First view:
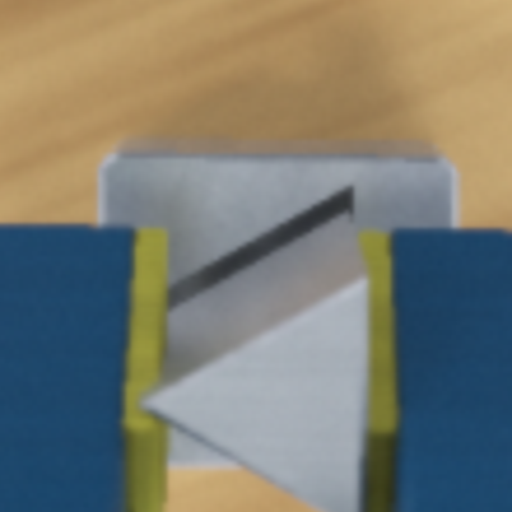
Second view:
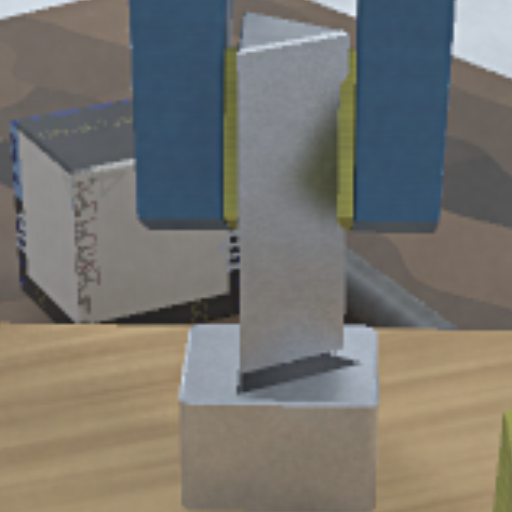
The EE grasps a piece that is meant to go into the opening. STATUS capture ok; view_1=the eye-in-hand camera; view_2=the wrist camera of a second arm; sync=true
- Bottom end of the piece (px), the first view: (285, 316)
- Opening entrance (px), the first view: (276, 313)
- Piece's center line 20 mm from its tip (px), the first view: (287, 358)
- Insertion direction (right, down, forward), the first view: [-0.02, -0.15, 0.99]
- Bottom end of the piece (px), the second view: (276, 349)
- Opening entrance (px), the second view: (280, 361)
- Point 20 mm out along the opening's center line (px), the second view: (281, 206)
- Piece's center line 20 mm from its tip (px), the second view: (276, 193)
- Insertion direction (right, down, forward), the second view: [0.00, 0.85, 0.53]
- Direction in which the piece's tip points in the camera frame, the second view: [0.01, 0.85, 0.53]
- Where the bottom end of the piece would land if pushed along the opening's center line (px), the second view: (276, 361)
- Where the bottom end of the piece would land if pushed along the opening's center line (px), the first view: (284, 313)

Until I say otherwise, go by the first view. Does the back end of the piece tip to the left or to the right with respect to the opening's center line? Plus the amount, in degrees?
0°

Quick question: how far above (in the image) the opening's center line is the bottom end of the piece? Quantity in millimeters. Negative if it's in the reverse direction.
0.0

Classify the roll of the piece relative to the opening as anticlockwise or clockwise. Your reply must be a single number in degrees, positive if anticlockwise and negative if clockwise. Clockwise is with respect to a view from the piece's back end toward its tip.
0

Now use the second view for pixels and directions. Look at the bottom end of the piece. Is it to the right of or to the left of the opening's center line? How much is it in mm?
0.5 mm left
